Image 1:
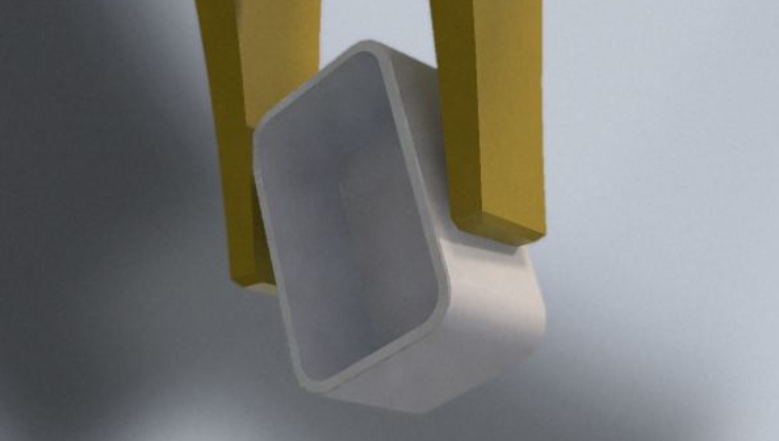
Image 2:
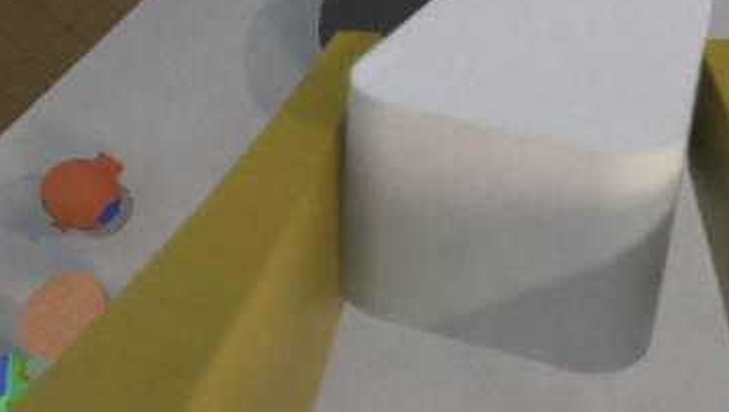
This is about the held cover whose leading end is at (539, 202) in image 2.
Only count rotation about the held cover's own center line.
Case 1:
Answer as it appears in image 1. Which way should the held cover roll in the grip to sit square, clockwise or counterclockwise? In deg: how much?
clockwise, 14°

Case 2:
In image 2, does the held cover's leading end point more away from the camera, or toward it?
away

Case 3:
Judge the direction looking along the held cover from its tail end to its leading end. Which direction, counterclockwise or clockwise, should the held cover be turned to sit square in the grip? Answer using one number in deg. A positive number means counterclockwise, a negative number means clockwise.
14
